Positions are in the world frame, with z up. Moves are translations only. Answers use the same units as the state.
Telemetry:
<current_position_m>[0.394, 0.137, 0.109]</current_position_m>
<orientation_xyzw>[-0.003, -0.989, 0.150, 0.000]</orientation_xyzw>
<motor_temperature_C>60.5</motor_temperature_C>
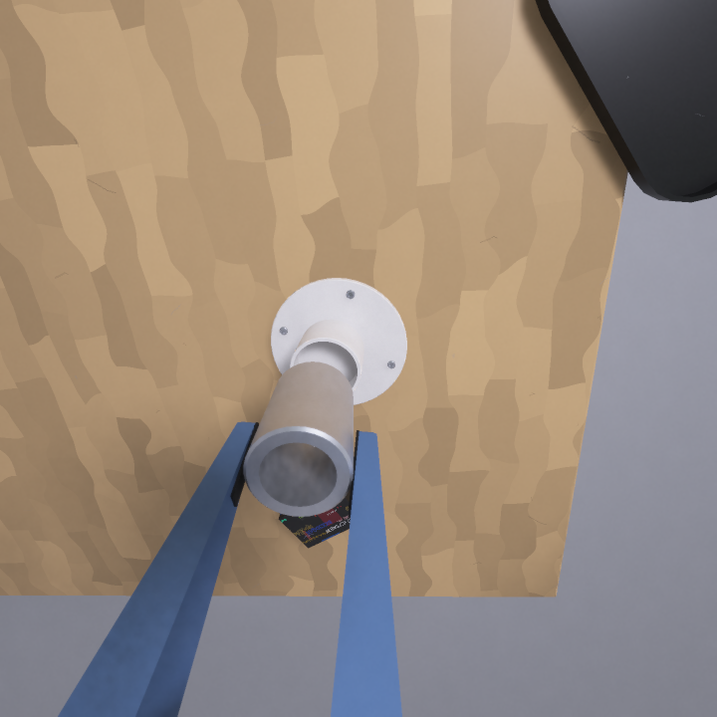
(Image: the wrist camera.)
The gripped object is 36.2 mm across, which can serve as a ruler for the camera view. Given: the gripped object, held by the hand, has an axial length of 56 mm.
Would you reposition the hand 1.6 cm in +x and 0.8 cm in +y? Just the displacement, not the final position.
[0.016, 0.008, 0.000]
